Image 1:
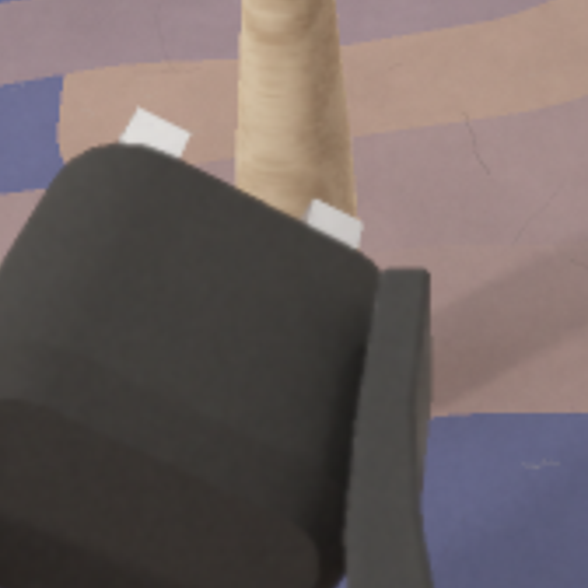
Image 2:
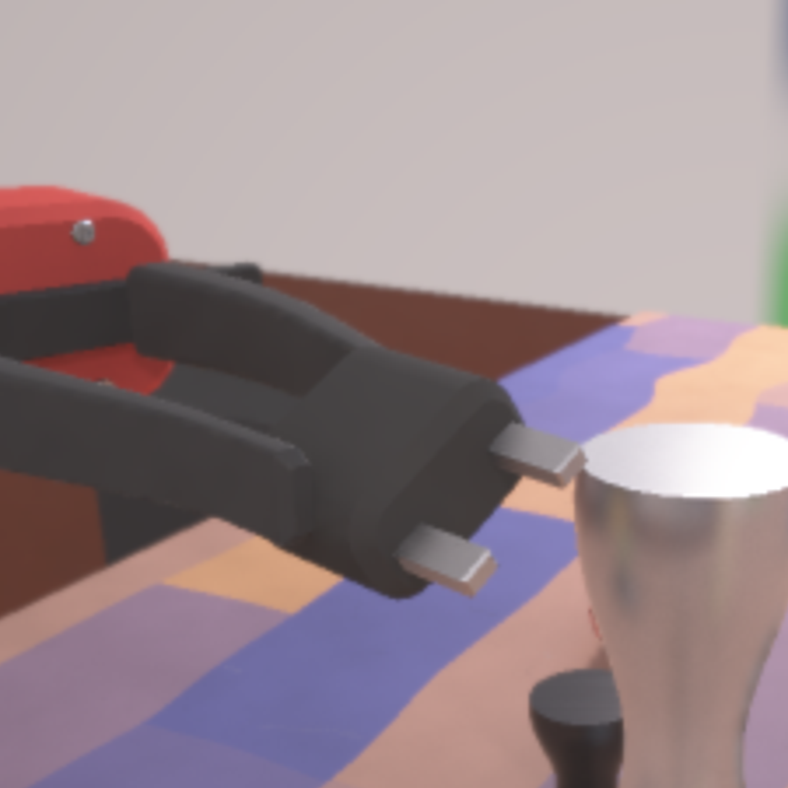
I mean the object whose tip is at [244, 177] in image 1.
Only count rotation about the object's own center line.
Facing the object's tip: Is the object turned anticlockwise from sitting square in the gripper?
Yes
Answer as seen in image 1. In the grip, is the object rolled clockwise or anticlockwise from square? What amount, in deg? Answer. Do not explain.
31.8 deg clockwise
